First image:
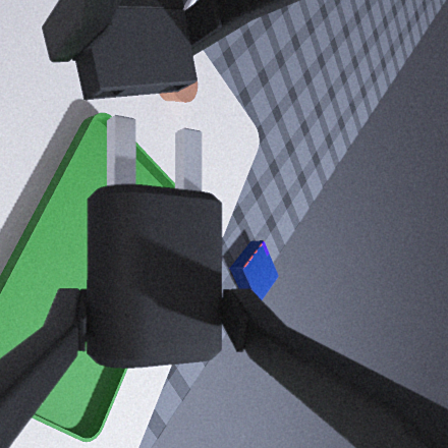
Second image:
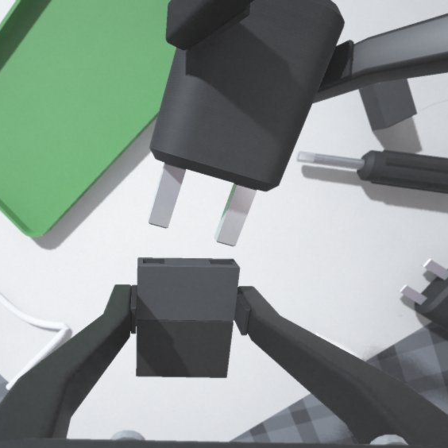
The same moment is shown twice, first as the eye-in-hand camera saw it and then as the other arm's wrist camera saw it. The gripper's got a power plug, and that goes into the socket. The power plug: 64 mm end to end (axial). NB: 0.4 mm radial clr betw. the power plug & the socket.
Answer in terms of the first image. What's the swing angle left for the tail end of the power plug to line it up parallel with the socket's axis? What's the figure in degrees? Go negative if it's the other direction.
-11
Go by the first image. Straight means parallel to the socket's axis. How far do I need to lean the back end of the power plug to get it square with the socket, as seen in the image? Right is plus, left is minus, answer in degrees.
11°
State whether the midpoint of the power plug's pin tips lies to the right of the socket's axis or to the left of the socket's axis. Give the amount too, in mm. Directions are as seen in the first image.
right, 1.8 mm
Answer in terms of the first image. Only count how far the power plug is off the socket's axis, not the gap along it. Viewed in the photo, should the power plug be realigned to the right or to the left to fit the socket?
Left
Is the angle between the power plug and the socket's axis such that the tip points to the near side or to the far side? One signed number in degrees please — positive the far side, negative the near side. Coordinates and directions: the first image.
10
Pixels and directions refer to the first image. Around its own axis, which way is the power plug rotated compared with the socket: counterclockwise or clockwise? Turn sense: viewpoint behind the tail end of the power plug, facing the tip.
counterclockwise
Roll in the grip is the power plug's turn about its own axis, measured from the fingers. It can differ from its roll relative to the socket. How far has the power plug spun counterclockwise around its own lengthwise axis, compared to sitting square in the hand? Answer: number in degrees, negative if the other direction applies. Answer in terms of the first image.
-28
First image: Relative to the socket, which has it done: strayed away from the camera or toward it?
toward
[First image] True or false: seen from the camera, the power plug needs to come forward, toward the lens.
False
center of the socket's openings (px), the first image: (142, 90)
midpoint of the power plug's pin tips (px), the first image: (156, 124)
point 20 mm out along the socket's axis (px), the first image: (157, 164)
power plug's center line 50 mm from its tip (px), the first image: (155, 309)
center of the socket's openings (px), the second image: (187, 261)
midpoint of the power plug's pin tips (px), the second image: (191, 234)
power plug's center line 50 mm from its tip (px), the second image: (251, 55)
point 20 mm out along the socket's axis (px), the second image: (191, 200)
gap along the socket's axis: 9.9 mm
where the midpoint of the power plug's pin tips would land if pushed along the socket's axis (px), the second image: (189, 264)
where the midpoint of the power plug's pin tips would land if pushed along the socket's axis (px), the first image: (148, 87)
